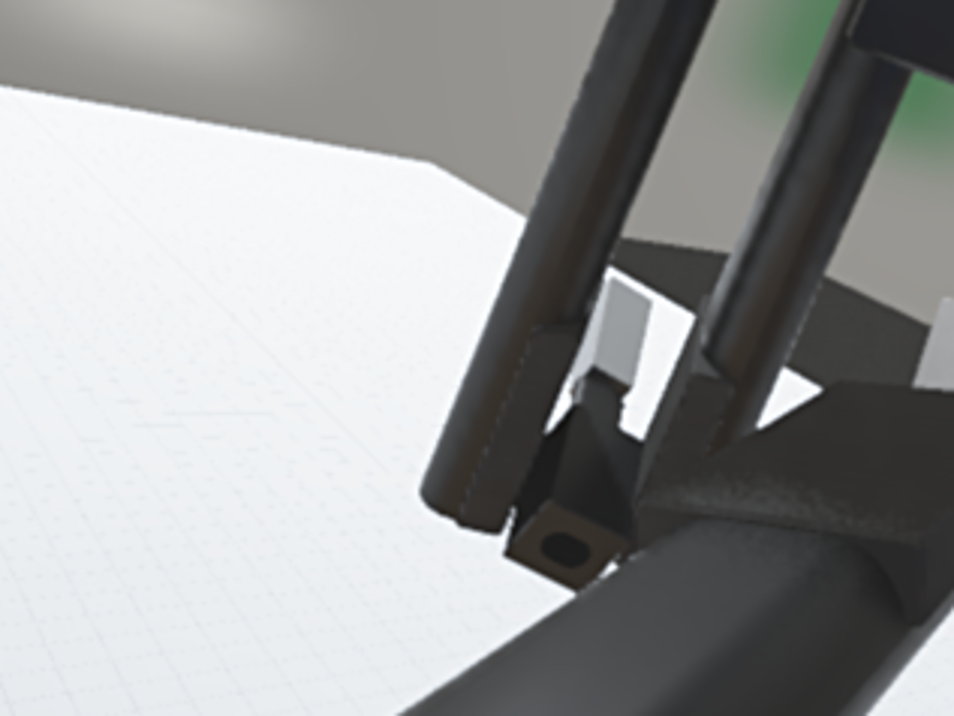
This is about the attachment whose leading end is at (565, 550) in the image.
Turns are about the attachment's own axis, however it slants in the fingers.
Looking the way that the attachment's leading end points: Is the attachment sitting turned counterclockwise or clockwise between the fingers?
counterclockwise
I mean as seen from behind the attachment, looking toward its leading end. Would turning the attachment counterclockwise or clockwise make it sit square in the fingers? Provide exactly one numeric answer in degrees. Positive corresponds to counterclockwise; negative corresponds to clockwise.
-17
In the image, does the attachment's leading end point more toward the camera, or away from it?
toward
